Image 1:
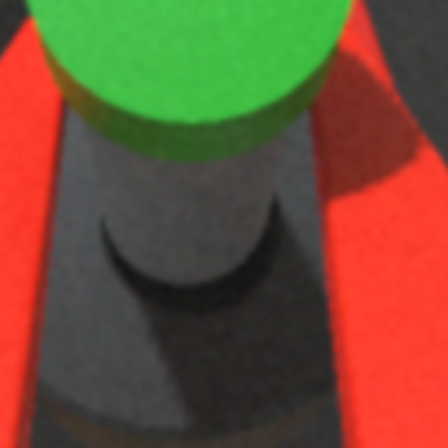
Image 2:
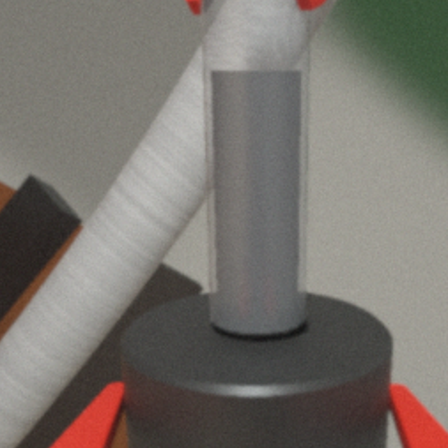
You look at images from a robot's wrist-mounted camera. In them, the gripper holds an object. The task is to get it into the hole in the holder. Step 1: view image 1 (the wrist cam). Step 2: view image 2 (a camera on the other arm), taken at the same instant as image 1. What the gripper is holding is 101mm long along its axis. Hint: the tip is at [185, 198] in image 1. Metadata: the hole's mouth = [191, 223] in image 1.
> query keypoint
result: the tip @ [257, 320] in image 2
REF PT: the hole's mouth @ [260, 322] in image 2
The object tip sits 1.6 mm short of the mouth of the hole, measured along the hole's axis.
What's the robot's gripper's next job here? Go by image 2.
Shift the object 0.7 mm right and 2.9 mm farther from the camera. Then slide it straight in.
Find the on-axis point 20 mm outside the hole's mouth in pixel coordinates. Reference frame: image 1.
[191, 192]
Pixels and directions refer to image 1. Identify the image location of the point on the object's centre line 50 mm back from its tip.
[187, 109]
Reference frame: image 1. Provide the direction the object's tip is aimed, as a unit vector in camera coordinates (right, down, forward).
[-0.01, 0.40, 0.91]
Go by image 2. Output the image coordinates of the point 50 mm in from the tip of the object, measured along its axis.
[256, 99]
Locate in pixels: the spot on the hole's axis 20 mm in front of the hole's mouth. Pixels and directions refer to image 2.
[260, 241]
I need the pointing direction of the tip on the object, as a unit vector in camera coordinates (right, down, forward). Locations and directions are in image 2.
[0.01, 0.95, 0.33]
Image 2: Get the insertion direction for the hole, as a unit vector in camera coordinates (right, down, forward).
[0.01, 0.94, 0.34]
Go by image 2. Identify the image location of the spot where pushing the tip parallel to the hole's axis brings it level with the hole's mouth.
[257, 326]
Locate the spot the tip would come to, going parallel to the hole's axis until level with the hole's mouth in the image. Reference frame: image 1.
[185, 201]
